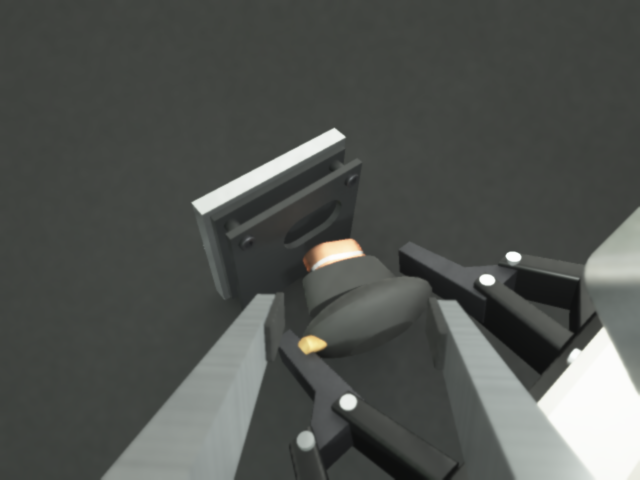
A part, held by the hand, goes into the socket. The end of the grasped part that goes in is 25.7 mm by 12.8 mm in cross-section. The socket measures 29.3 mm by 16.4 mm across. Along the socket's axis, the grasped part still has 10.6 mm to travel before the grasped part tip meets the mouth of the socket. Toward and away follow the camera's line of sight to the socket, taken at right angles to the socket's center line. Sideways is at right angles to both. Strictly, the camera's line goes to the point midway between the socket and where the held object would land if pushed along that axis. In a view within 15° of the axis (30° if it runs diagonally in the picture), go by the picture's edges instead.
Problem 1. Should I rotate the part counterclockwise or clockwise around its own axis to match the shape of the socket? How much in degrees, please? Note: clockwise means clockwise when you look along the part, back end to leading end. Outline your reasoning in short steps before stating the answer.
Across its leading end, its midline runs from (305, 254) to (352, 246)
Matched to the socket, that would run from (302, 261) to (356, 240)
So it's rolled about 23° clockwise
So: 23° counterclockwise

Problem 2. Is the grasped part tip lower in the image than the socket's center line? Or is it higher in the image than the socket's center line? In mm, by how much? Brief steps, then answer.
Leading end at (329, 250), socket at (313, 224)
Gap along the axis ≈ 10.6 mm
Pushed straight in, it lands at (312, 233)
Its miss has a component of 7.3 px toward the bottom of the picture
Scale that way ≈ 2.51 px/mm
Offset = 7.3 / 2.51 = 2.9 mm
So: 2.9 mm lower

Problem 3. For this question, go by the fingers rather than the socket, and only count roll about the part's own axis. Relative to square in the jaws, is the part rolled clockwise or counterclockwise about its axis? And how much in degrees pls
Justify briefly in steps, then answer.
Across its leading end, its midline runs from (305, 254) to (352, 246)
Square in the fingers, that would run from (302, 261) to (356, 240)
So it's rolled about 22° clockwise
So: 22° clockwise

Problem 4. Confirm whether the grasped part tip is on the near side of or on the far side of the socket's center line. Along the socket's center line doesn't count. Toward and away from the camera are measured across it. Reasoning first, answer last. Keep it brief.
Leading end at (329, 250), socket at (313, 224)
Gap along the axis ≈ 10.6 mm
Pushed straight in, it lands at (312, 233)
Its miss has a component of 5.9 px to the far side
Scale that way ≈ 1.15 px/mm
Offset = 5.9 / 1.15 = 5.1 mm
So: Far side

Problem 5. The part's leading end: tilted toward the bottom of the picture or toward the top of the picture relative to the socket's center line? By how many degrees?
13° up

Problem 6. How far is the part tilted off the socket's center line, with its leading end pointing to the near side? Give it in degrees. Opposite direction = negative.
-1
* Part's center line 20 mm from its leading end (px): (355, 292)
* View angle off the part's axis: 66°
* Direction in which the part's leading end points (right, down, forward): [-0.46, -0.78, 0.43]
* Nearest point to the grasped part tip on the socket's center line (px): (331, 241)
